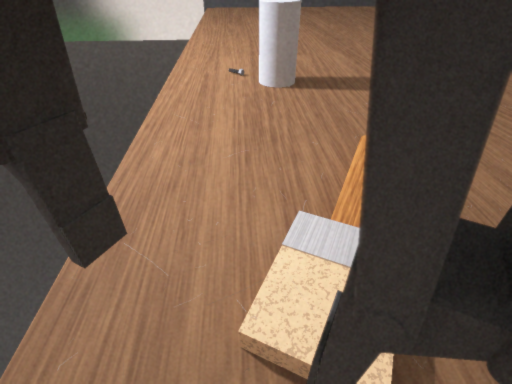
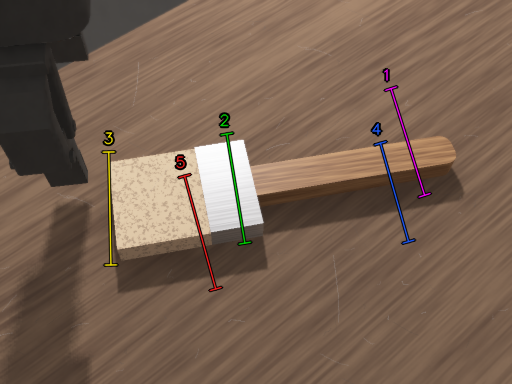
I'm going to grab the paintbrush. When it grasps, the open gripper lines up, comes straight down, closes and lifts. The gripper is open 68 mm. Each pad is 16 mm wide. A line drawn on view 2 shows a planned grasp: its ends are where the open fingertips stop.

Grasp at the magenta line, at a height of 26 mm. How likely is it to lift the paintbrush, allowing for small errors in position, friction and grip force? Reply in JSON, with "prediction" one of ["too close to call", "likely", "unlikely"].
{"prediction": "unlikely"}
